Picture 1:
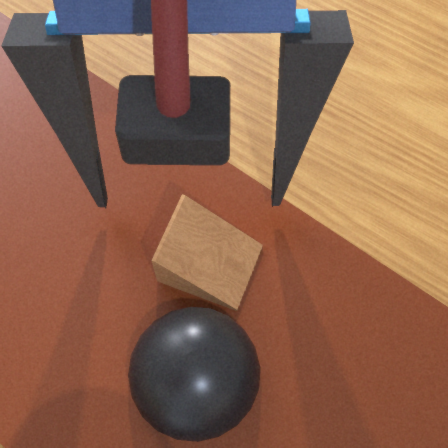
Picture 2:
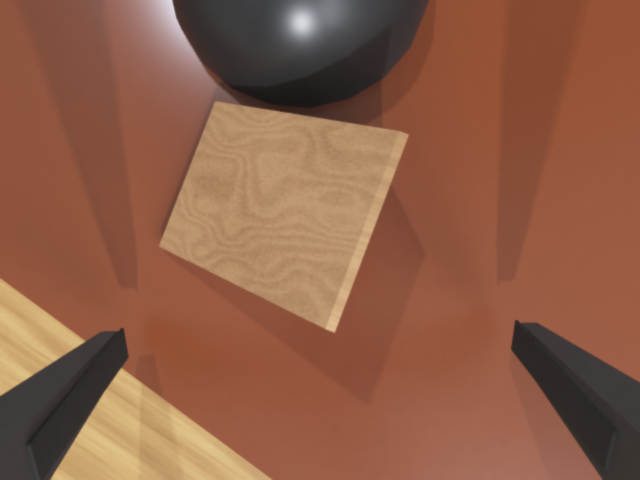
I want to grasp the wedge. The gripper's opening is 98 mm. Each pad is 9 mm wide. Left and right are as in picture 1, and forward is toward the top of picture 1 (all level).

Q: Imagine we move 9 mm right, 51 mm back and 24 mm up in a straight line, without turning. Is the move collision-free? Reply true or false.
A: true
